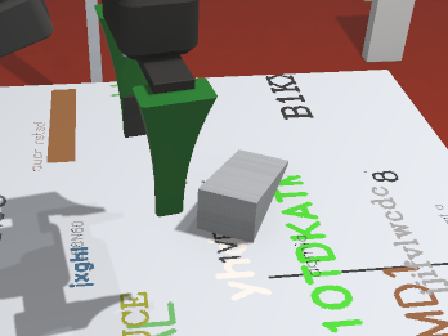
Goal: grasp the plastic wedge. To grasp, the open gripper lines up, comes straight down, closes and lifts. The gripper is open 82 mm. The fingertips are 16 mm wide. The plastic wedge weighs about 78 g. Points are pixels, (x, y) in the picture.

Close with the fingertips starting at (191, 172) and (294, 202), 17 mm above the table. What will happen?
It's held firmly, and lifts cleanly.
